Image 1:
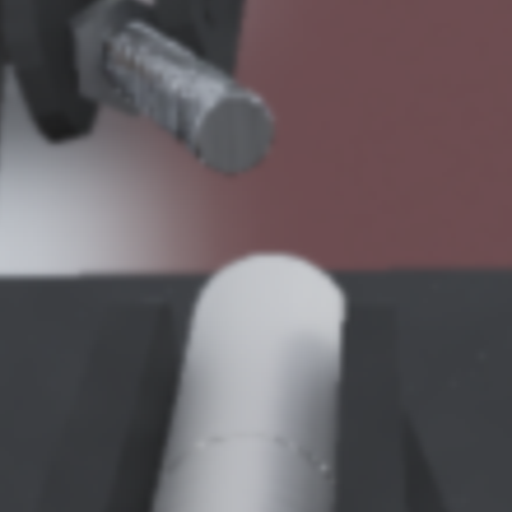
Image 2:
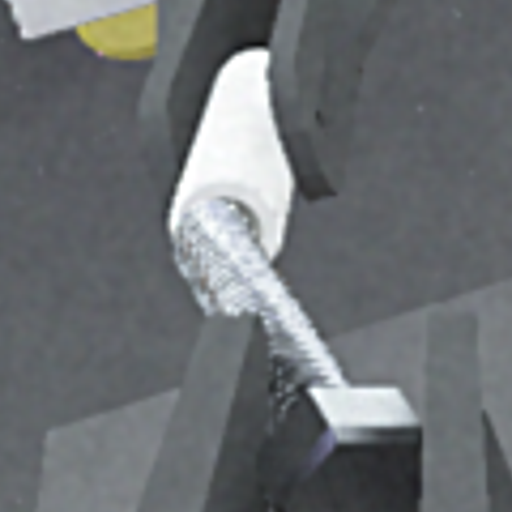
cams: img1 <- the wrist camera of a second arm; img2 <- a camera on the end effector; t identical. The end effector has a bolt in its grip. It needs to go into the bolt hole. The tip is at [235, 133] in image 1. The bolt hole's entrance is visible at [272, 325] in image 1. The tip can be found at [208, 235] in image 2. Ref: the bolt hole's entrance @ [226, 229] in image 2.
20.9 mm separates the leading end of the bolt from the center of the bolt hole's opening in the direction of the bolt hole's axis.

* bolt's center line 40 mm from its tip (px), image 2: [333, 452]
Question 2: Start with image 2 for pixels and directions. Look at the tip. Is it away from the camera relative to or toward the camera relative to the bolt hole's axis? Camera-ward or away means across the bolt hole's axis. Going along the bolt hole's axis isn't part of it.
toward
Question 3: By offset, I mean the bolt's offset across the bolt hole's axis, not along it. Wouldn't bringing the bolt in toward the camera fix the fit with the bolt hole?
No
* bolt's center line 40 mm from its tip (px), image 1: [134, 58]
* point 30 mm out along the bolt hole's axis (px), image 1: [288, 192]
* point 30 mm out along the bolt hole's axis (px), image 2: [187, 373]
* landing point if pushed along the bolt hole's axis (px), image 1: [216, 220]
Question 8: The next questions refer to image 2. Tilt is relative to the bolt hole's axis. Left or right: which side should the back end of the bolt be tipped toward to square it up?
Left
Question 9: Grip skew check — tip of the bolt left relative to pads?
yes
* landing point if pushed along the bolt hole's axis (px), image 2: [233, 147]
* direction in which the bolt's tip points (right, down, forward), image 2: [-0.34, -0.30, 0.89]
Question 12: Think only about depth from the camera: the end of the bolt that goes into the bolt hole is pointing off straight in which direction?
Away from the camera
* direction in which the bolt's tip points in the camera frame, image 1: [0.33, 0.14, -0.93]
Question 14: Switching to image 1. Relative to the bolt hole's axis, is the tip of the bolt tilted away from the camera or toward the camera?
toward
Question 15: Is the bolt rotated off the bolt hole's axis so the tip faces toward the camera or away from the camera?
toward
